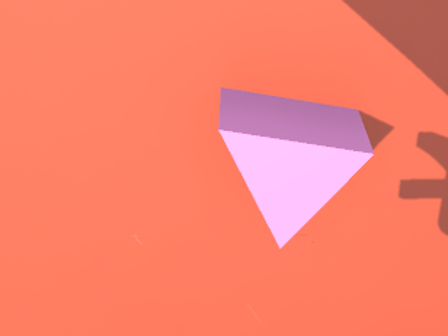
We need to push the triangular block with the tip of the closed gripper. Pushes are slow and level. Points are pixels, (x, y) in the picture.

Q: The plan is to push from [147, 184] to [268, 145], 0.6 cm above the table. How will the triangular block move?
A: It slides along with almost no turn.
